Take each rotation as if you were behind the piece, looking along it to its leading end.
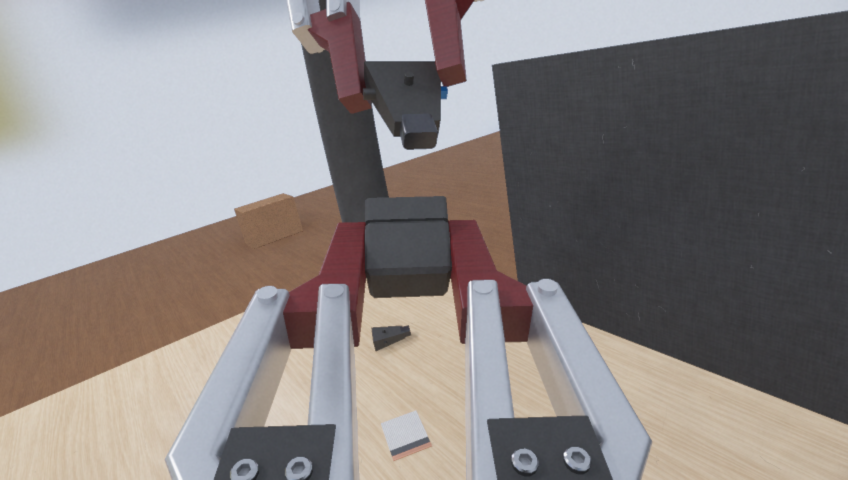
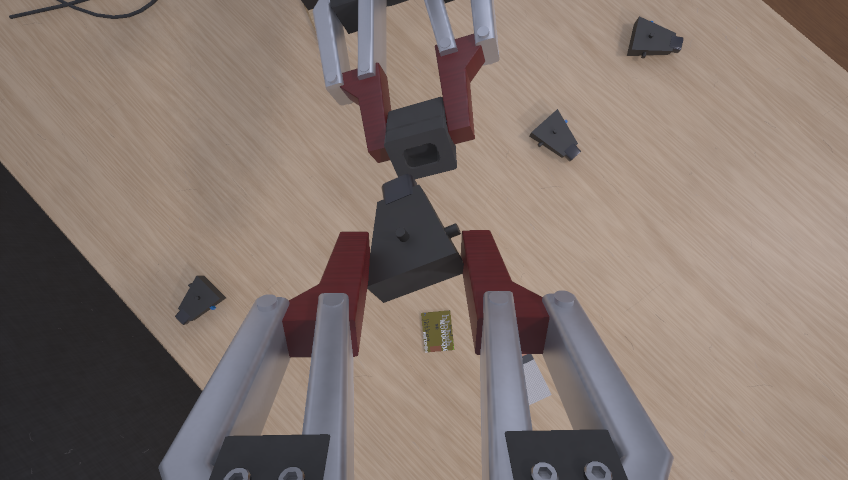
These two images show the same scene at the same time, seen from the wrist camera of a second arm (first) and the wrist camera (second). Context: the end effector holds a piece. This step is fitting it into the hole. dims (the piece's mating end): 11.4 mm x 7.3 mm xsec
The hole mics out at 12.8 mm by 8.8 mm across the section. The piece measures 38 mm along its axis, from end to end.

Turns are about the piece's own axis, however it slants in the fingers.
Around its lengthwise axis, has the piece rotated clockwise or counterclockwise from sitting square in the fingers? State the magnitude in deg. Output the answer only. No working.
23° counterclockwise

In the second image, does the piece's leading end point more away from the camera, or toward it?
Away

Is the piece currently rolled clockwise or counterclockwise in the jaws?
Counterclockwise
